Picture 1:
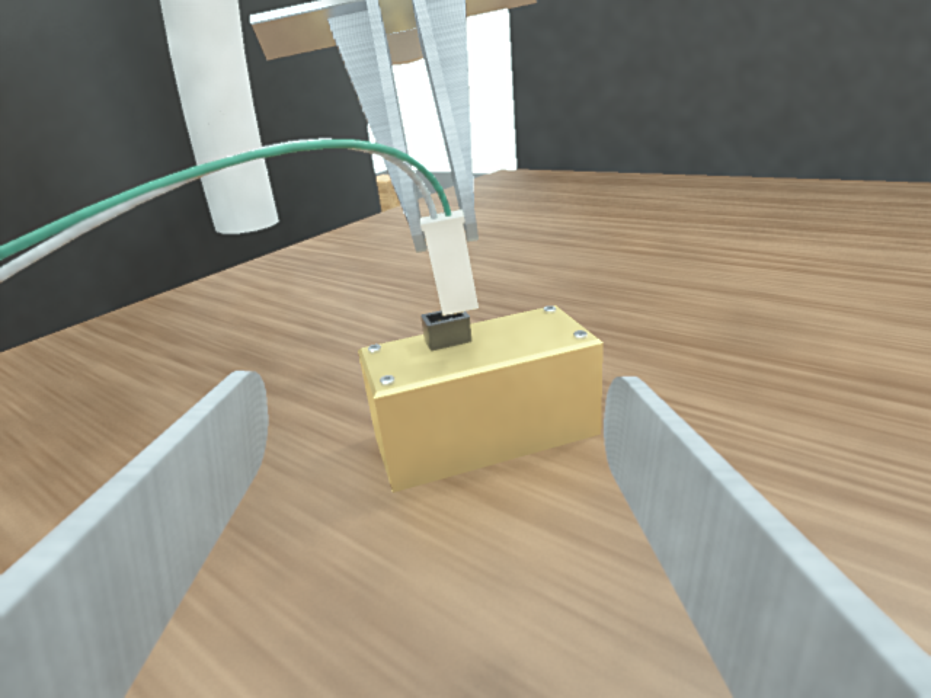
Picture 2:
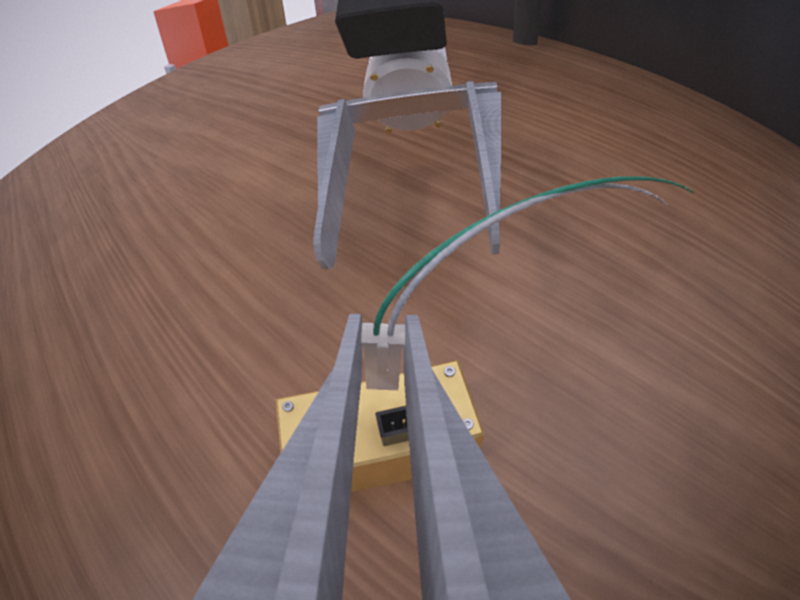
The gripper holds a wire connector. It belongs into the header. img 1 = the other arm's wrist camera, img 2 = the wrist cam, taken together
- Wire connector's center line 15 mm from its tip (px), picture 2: (382, 359)

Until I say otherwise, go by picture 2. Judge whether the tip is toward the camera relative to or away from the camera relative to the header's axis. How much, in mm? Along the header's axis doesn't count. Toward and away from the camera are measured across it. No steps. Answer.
12.6 mm away

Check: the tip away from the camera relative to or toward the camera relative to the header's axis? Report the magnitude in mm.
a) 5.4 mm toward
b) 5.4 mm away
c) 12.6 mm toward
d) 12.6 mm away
d
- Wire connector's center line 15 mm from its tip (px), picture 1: (451, 264)

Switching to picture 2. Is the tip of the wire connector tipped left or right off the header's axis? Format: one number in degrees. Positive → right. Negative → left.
-5

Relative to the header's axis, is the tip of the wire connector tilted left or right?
Left

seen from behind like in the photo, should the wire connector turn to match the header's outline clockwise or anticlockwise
anticlockwise

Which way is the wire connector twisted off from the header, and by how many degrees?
Clockwise, 14°

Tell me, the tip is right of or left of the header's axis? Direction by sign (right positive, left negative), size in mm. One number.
-3.2

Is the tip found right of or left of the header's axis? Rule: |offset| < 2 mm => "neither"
Left
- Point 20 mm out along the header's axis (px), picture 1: (438, 260)
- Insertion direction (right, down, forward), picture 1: [0.10, 0.88, 0.46]
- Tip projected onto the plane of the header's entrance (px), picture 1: (462, 328)
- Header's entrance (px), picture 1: (444, 315)
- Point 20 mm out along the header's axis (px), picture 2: (394, 396)
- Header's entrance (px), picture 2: (398, 420)
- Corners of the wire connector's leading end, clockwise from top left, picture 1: (442, 307), (477, 300), (478, 309), (443, 316)
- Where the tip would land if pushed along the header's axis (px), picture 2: (384, 391)
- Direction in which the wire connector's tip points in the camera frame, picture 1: [0.18, 0.86, 0.48]
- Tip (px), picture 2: (382, 382)
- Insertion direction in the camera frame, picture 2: [0.05, 0.63, 0.77]
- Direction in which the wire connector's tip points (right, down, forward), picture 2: [-0.04, 0.65, 0.76]
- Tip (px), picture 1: (460, 308)

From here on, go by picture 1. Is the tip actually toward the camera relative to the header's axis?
Yes

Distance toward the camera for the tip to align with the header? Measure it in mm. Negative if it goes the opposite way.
-11.8
